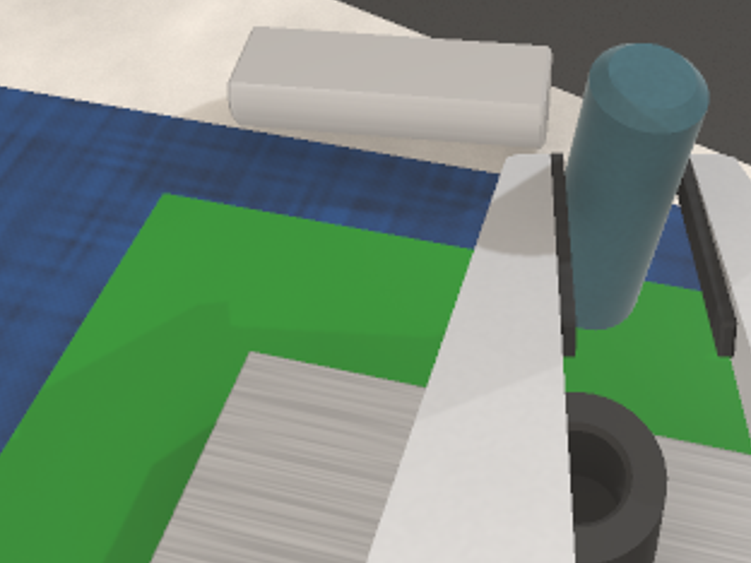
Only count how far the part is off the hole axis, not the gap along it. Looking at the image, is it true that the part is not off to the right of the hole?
Yes
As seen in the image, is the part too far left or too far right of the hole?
Too far left
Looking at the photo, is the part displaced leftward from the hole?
Yes
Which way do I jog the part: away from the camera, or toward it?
toward
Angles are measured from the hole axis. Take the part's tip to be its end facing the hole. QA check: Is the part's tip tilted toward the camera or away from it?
The tip is tilted 3° away from the camera.
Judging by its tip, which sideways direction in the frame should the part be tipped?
Right
